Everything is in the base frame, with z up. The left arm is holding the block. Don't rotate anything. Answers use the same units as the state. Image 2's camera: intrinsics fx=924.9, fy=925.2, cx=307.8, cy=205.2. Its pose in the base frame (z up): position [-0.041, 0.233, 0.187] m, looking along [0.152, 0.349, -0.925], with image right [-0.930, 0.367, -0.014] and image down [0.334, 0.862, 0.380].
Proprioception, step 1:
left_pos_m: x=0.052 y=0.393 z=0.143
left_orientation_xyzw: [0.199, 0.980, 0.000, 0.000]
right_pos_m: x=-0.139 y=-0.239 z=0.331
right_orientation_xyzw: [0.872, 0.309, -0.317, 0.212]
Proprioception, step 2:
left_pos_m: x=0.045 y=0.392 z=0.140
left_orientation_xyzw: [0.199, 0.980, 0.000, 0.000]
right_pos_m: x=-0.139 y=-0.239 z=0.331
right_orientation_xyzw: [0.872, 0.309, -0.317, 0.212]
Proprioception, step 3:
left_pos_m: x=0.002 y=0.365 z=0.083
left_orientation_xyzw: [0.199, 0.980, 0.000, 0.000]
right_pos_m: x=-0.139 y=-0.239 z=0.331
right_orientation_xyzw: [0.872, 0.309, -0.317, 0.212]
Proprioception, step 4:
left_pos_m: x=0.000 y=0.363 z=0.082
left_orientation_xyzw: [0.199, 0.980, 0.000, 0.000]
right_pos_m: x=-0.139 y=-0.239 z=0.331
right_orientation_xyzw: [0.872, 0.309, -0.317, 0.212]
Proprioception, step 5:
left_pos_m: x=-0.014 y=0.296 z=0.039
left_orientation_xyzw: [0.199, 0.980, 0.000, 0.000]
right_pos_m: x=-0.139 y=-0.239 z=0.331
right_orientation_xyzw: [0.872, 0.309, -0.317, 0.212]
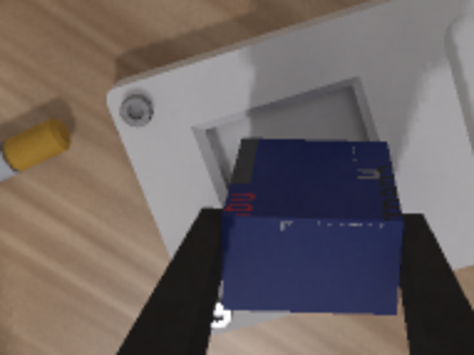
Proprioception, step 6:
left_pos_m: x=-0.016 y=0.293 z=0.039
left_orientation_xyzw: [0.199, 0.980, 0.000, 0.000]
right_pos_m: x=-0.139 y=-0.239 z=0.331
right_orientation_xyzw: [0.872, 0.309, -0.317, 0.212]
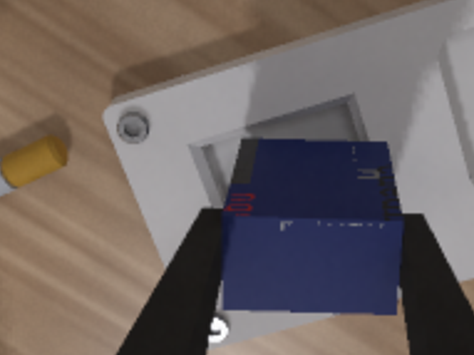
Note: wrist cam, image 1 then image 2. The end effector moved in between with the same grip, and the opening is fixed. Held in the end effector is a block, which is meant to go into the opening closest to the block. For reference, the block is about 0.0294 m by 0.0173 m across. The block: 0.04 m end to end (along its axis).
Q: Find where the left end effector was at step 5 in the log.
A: x=-0.014 y=0.296 z=0.039
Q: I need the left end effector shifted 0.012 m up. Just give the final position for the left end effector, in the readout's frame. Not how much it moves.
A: x=-0.016 y=0.293 z=0.051
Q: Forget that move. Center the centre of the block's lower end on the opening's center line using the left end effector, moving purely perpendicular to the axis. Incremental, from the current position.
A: x=0.005 y=-0.003 z=0.000
